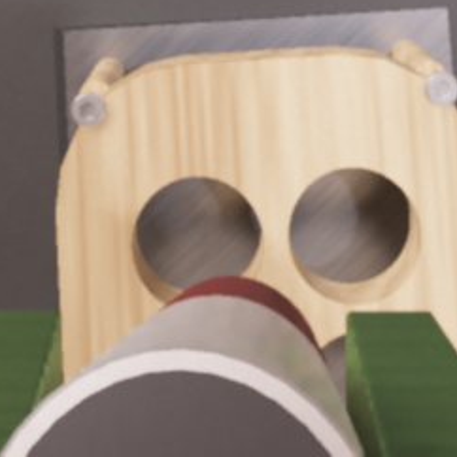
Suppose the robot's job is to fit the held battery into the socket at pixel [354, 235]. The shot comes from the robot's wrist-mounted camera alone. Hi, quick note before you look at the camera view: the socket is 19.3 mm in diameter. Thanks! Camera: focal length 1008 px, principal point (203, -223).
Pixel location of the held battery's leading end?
(232, 378)

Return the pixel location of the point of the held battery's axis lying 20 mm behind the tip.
(224, 413)

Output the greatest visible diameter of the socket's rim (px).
139

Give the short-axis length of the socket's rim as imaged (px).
132

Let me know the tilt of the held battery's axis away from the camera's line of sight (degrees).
7.2

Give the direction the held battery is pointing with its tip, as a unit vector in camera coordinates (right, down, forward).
[0.06, 0.40, 0.91]

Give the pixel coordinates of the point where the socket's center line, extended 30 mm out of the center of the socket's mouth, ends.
(389, 328)

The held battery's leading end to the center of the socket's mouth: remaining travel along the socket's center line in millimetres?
47 mm

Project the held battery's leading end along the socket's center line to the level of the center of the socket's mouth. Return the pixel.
(228, 217)

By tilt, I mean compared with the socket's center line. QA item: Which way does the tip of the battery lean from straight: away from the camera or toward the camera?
The tip leans 18.4° away from the camera.

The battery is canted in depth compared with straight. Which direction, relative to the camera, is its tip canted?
Away from the camera

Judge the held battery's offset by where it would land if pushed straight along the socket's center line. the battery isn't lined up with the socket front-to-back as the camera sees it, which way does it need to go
back, away from the camera
